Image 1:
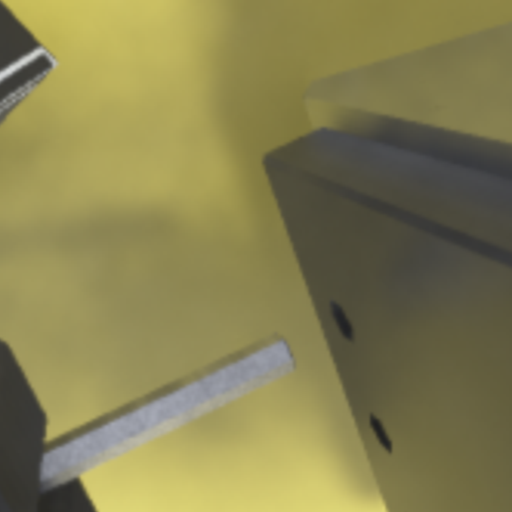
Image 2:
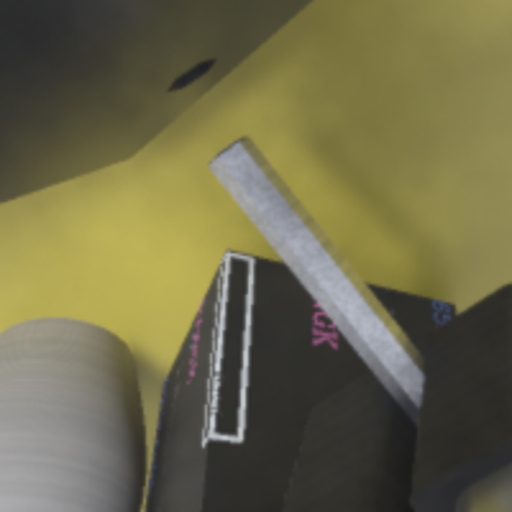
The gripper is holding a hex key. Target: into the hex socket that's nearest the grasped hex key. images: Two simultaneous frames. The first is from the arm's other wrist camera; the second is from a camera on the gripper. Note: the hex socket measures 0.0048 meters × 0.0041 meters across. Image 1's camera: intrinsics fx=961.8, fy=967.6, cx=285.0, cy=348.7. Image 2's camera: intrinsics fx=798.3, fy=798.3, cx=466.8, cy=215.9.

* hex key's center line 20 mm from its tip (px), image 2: (384, 346)
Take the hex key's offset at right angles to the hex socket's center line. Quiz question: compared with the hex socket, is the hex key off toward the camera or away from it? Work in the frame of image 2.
Toward it
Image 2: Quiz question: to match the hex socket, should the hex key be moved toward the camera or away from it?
Away from it
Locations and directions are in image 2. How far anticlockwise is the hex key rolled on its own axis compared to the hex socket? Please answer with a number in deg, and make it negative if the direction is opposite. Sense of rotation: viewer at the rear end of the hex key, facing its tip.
-3
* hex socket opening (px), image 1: (342, 321)
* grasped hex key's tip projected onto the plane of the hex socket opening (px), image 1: (346, 319)
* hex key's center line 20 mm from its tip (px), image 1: (84, 448)
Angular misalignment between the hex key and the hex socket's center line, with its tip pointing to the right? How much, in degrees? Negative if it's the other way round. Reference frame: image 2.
-1
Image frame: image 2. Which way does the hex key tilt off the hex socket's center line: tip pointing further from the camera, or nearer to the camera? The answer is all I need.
nearer
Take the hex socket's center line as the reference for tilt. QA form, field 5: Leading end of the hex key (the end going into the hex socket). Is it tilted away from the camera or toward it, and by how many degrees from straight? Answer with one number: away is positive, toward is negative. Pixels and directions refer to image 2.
-3°
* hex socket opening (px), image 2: (192, 75)
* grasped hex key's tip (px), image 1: (287, 350)
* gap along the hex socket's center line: 6.3 mm
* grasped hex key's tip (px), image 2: (227, 149)
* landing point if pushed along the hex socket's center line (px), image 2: (176, 82)
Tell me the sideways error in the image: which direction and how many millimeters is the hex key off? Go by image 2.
Left, 1.3 mm
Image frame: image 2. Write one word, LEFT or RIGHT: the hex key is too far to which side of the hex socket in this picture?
LEFT
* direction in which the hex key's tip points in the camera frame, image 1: [0.89, -0.43, 0.17]
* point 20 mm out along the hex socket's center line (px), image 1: (150, 419)
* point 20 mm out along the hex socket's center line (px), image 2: (345, 279)
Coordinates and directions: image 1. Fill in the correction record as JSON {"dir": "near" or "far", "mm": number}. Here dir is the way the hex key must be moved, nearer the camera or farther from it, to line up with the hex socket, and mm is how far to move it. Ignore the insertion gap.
{"dir": "far", "mm": 1.5}
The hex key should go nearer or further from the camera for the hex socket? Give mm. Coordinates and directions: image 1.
Further, 1.5 mm.
